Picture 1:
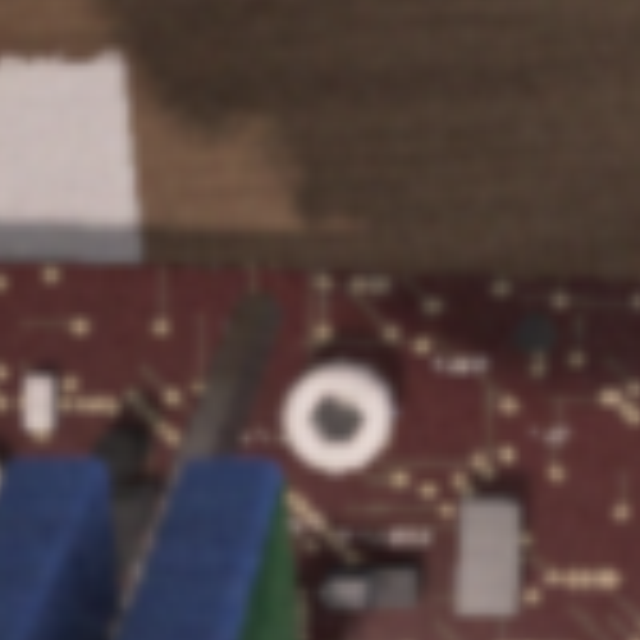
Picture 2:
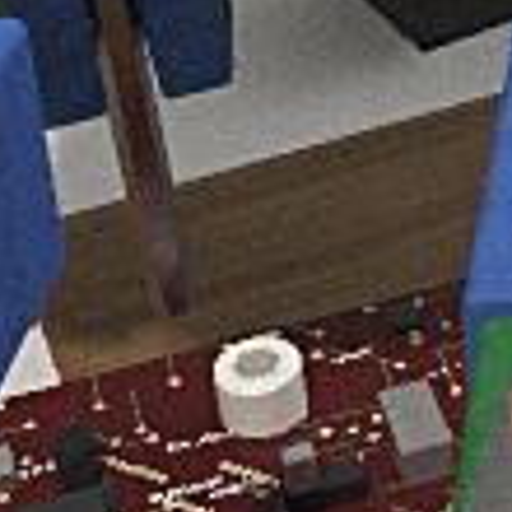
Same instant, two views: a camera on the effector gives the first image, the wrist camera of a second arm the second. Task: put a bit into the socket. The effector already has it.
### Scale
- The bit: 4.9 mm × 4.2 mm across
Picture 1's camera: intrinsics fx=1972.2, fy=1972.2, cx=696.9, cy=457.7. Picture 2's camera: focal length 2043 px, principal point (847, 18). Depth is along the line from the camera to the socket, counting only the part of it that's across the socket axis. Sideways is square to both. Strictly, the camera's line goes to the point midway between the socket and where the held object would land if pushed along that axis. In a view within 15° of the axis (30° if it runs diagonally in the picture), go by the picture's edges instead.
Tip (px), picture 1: (257, 311)
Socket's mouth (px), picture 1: (336, 419)
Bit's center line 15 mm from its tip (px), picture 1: (232, 382)
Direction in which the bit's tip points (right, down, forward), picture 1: [-0.05, -0.46, 0.88]
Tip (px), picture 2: (174, 301)
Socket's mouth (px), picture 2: (256, 363)
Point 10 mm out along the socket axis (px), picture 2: (244, 294)
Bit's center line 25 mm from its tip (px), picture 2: (147, 179)
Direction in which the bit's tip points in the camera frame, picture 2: [-0.14, 0.62, 0.77]
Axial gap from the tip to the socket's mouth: 3.6 mm
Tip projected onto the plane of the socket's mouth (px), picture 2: (179, 324)
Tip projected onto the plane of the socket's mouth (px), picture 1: (262, 309)

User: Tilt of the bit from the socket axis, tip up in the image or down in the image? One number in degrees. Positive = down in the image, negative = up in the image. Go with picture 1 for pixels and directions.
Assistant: -20

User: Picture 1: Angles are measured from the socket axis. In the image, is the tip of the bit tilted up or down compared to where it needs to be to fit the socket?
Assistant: up

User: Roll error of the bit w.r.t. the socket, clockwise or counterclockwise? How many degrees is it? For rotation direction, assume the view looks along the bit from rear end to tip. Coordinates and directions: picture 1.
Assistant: Can't tell exactly from this view: somewhere between 18 deg clockwise and 12 deg counterclockwise. A closer look or another angle would help.

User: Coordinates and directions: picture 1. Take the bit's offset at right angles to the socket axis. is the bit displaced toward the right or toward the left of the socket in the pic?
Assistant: toward the left

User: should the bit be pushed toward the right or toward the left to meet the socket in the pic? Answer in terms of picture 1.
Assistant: toward the right

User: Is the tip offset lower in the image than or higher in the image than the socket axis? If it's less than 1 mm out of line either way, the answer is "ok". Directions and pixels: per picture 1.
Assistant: Higher

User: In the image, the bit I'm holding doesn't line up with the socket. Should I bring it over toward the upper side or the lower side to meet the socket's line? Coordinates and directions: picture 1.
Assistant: lower

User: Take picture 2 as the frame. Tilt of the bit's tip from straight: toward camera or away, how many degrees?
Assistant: Away, 20°

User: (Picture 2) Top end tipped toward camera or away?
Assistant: toward

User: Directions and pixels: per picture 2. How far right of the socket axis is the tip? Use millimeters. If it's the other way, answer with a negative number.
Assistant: -7.5

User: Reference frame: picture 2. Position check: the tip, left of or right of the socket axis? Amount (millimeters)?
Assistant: 7.5 mm left
